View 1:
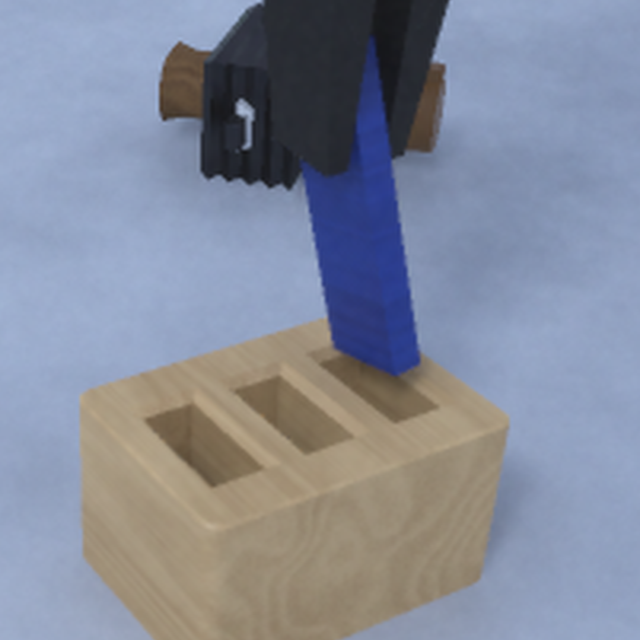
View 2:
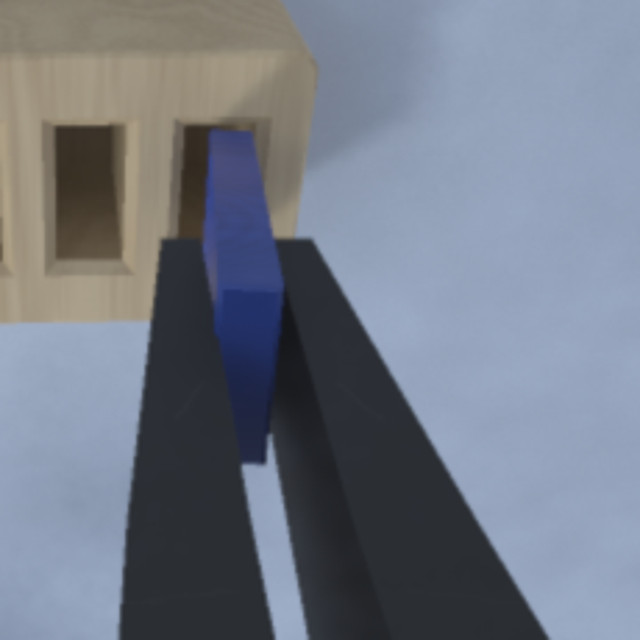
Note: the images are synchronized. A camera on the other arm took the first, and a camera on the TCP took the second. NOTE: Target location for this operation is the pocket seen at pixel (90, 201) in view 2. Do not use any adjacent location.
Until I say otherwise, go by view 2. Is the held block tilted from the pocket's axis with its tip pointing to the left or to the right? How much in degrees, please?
right, 5 deg
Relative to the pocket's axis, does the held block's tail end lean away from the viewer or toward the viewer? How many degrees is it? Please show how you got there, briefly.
Tip at (226, 192)
50 mm back along its center line: (237, 314)
If it were straight, that would be at (286, 392)
The difference has a component of 75.9 px toward the viewer
At about 6.35 px/mm, that's 75.9 / 6.35 = 12.0 mm
Its tail end leans asin(12.0 / 50) = 14° that way, so its tip points away from the viewer
So: toward, 14 deg
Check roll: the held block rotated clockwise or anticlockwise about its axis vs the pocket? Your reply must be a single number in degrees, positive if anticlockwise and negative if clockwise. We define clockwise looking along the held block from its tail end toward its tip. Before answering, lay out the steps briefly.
Across its tip, its midline runs from (210, 191) to (243, 193)
Matched to the pocket, that would run from (210, 191) to (243, 193)
So it's rolled about 0°
So: 0
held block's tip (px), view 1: (376, 358)
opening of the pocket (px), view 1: (293, 405)
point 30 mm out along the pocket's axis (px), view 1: (304, 270)
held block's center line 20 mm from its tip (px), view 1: (361, 268)
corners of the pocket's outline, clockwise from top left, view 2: (54, 130), (127, 129), (123, 265), (56, 266)
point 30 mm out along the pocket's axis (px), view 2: (97, 306)
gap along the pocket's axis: 2.6 mm
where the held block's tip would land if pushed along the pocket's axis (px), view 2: (224, 184)
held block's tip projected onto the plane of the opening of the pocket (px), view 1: (375, 369)
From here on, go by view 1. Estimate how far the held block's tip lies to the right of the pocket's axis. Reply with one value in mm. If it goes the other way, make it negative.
15.5
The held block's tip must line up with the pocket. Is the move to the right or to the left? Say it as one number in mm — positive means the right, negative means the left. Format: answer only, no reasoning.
-15.5
